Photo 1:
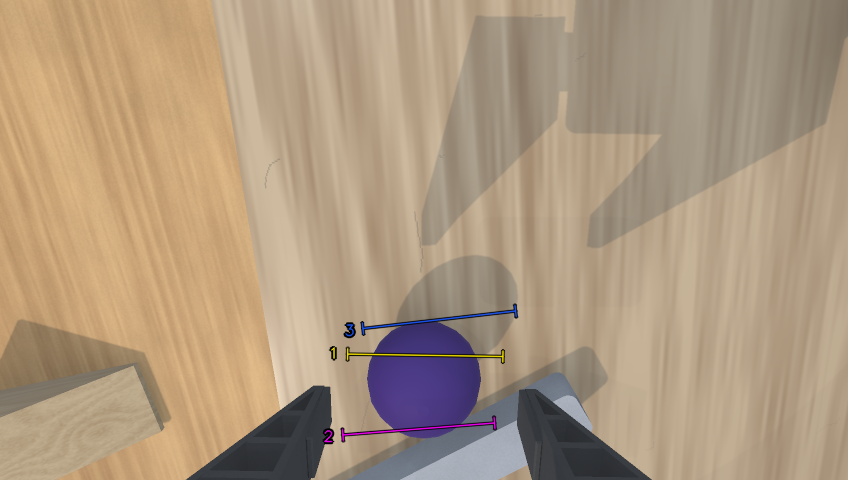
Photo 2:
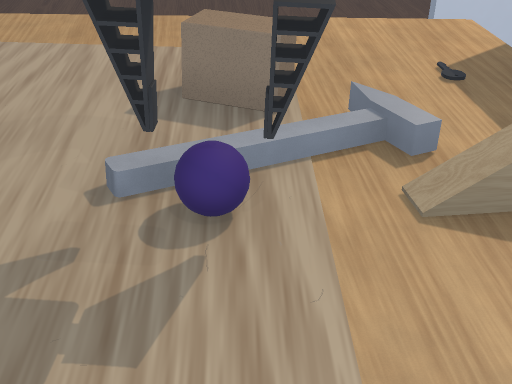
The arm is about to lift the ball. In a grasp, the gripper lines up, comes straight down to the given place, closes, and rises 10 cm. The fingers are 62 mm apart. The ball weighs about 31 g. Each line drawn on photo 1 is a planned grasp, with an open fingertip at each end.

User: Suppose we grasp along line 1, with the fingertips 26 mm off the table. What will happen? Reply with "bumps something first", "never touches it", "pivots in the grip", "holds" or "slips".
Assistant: holds
